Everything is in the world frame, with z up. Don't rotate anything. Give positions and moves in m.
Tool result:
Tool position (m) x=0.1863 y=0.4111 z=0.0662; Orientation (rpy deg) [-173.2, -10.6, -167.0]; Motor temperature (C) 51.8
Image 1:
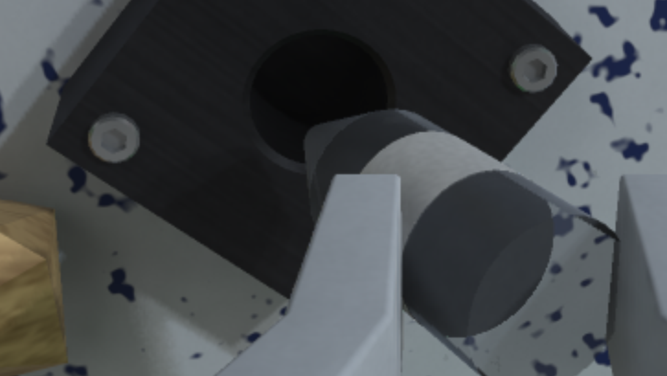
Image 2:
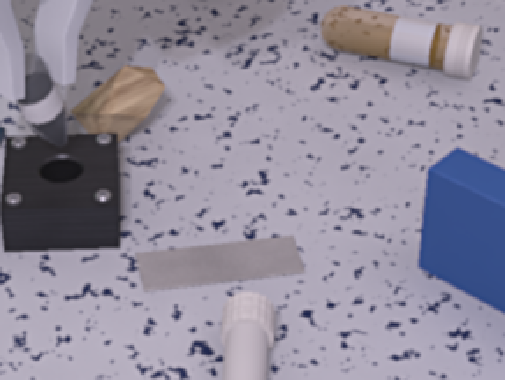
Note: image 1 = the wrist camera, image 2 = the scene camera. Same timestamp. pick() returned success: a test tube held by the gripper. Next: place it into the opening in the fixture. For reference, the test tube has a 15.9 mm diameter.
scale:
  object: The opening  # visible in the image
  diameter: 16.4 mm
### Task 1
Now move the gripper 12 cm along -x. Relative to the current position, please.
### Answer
x=-0.1200 y=0.0000 z=0.0000
